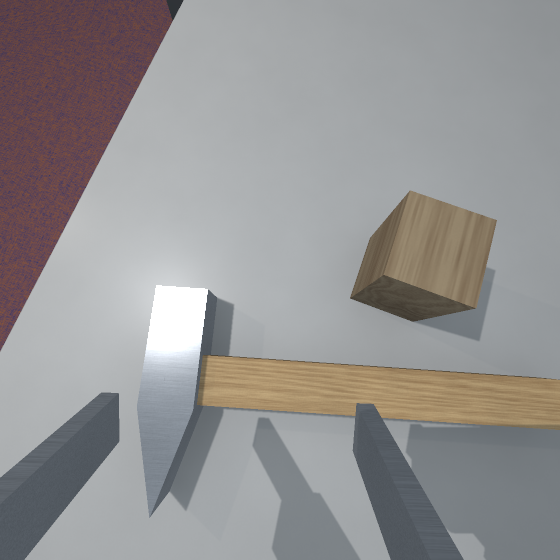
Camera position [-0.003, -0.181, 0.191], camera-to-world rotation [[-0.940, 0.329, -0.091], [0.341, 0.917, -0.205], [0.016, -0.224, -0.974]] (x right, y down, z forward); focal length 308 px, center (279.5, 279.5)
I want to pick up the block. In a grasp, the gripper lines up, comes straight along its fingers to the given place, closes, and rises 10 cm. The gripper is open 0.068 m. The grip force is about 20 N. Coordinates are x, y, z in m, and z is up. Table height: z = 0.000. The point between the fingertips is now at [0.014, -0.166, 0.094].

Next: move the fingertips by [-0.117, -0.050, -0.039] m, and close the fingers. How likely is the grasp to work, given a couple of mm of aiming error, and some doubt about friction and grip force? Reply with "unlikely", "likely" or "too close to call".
too close to call
